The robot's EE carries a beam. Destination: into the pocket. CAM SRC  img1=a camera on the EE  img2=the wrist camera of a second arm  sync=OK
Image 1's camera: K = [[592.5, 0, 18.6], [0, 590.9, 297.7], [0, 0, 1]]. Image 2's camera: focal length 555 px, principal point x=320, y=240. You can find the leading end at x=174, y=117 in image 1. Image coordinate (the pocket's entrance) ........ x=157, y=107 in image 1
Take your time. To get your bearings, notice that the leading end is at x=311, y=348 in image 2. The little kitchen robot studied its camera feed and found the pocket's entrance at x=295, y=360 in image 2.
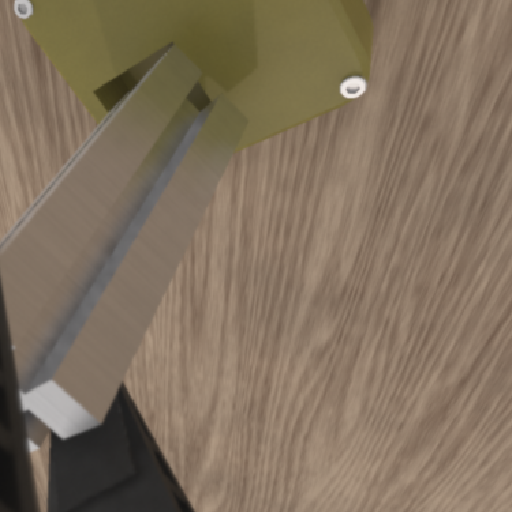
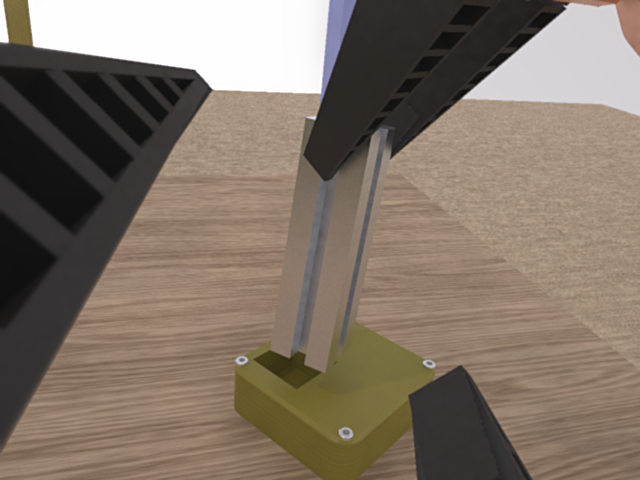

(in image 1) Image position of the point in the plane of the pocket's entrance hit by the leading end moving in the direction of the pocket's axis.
x=184, y=94

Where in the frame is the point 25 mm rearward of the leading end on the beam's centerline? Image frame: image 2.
x=319, y=303

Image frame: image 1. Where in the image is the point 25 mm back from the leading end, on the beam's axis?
x=147, y=157

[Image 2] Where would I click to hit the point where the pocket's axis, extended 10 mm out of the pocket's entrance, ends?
x=296, y=345

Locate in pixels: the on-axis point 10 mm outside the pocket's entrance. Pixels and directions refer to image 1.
x=149, y=123

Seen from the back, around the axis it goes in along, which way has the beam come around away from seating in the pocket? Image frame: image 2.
Counterclockwise

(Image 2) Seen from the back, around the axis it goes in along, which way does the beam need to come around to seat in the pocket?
Clockwise

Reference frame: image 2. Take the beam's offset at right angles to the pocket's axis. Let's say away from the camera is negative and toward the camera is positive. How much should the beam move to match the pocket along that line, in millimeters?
-6.7 mm

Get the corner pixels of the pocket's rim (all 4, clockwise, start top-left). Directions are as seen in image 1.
x=92, y=91, x=172, y=41, x=225, y=124, x=144, y=162

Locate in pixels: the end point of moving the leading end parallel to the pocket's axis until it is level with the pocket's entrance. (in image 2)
x=308, y=370

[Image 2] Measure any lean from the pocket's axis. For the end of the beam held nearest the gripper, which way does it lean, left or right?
right

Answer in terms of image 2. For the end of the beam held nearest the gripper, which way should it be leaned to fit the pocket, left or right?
left

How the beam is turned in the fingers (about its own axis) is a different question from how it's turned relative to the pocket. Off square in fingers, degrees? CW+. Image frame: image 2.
-14.2°

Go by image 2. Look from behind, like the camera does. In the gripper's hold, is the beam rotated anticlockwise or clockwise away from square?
It's rotated anticlockwise by 14.2 degrees.

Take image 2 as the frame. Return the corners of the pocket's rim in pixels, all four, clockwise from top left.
x=252, y=359, x=294, y=335, x=337, y=362, x=296, y=389

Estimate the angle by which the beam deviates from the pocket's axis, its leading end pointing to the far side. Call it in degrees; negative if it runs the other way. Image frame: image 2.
-5.0

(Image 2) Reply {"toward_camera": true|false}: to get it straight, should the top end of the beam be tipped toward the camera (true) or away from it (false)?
{"toward_camera": true}

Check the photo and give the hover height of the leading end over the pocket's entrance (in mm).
13.9

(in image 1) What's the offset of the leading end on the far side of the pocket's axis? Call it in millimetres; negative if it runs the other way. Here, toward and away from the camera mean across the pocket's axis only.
-7.9

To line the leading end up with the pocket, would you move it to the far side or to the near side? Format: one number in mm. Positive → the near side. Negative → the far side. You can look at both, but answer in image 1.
-7.9

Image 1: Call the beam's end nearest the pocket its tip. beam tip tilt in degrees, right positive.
5.2

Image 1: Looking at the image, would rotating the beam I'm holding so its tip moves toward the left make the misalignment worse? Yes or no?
No
